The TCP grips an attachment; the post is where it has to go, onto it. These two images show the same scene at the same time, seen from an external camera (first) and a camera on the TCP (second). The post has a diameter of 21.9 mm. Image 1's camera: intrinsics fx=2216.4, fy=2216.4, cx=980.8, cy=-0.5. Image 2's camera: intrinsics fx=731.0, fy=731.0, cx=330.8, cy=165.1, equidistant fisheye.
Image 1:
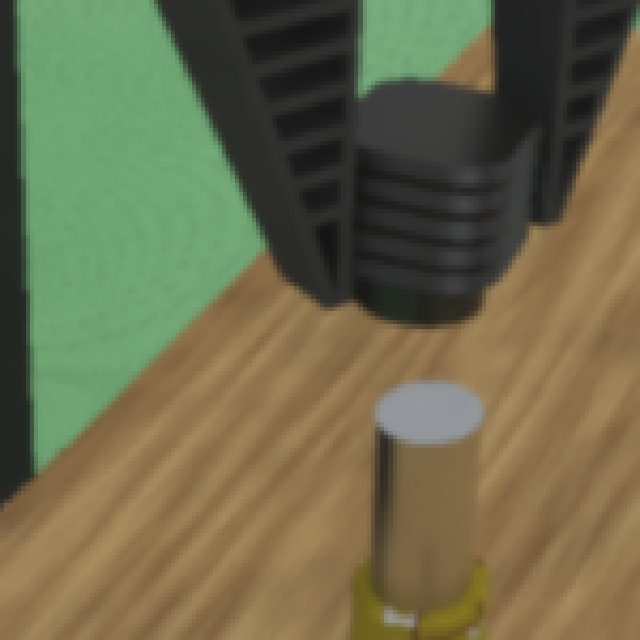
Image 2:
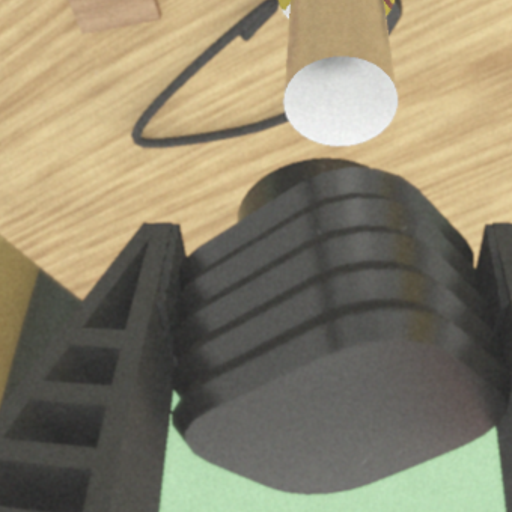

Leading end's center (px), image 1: (418, 296)
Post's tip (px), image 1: (429, 412)
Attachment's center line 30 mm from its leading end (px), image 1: (435, 161)
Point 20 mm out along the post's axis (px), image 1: (434, 331)
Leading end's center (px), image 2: (318, 218)
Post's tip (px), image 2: (340, 103)
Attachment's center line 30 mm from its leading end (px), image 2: (341, 375)
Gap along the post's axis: 30 mm
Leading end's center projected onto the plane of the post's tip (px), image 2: (318, 103)
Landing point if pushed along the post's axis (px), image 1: (412, 419)
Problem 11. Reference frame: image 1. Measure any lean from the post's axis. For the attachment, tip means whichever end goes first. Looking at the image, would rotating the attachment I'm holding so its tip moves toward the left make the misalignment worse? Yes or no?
Yes
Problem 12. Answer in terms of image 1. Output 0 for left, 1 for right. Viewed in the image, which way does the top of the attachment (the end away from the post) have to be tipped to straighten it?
0
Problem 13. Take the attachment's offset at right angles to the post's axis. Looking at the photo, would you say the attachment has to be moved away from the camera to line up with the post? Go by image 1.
Yes
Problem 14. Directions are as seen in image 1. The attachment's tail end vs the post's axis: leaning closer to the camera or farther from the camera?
Farther
